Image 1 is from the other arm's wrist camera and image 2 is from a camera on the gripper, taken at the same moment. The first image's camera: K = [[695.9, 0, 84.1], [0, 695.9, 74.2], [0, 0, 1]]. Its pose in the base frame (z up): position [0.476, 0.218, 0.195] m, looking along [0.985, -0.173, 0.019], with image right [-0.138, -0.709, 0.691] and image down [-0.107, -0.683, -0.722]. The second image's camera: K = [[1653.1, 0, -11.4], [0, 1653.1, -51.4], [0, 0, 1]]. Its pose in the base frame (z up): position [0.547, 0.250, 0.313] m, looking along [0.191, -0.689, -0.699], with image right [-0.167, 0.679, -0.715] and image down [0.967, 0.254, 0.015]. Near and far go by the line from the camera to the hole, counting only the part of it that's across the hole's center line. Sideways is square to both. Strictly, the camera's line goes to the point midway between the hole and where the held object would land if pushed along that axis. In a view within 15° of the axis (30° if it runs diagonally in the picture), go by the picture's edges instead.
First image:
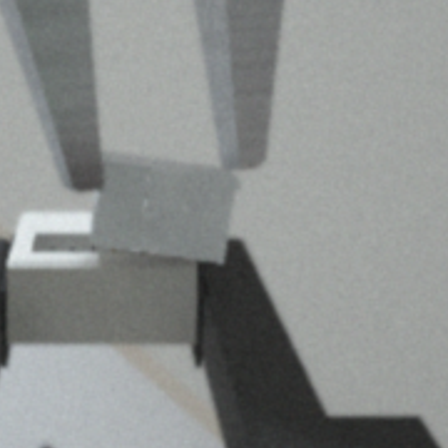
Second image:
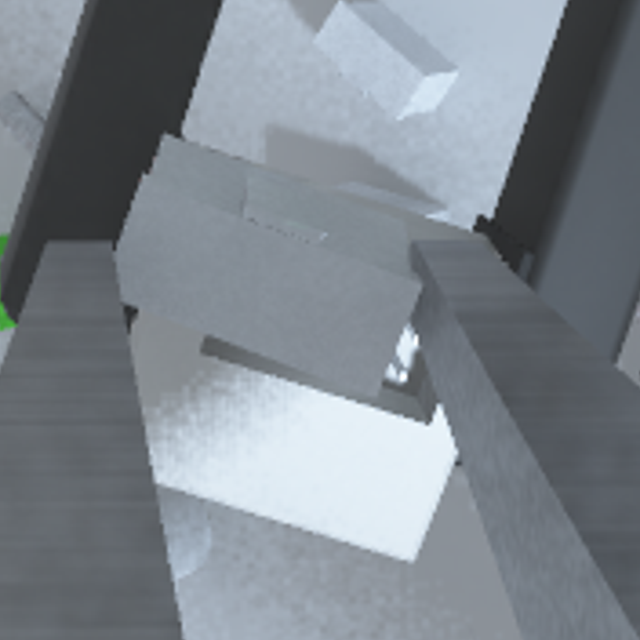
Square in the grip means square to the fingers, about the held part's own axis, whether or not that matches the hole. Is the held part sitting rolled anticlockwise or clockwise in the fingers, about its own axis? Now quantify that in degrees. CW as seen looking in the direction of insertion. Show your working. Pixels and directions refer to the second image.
Across its leading end, its midline runs from (146, 182) to (384, 270)
Square in the fingers, that would run from (139, 217) to (392, 235)
So it's rolled about 18° clockwise
Final answer: Clockwise, 18 degrees

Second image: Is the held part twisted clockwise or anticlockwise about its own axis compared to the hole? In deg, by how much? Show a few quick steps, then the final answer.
Across its leading end, its midline runs from (146, 182) to (384, 270)
Matched to the hole, that would run from (146, 182) to (384, 270)
So it's rolled about 0°
Final answer: 0 degrees

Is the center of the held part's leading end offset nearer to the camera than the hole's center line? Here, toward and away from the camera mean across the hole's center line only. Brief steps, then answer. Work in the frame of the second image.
The second image: leading end at (264, 226), hole at (333, 339)
The first image: leading end at (153, 245), hole at (93, 242)
Let g be the gap along the axis, d the offset away from the second image's camera, and s the offset to the right in the second image
s ≈ -2.4 mm
In the second image it looks -12.0 mm out along the axis: 0.43 g + 0.9 d + 0.01 s = -12.0
In the first image it looks -0.6 mm out along the axis: 0.94 g + 0.26 d - 0.22 s = -0.6
Solving: g = 2.9 mm, d = -14.7 mm
Final answer: Yes

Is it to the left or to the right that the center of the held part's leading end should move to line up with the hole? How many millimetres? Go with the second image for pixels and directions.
Right, 2.4 mm

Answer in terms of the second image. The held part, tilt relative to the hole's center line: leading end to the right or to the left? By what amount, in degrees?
Right, 8 degrees

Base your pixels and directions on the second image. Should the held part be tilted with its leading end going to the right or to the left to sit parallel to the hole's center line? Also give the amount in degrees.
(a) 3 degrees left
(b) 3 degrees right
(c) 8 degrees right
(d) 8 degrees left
d
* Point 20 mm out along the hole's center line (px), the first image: (93, 144)
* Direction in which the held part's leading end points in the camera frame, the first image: [-0.14, 0.99, 0.05]
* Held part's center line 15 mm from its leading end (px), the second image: (258, 287)
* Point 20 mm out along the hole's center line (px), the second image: (371, 435)
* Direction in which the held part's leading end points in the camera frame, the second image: [0.19, -0.20, 0.96]
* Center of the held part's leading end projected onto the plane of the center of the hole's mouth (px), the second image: (260, 215)
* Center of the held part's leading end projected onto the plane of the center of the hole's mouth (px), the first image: (153, 260)
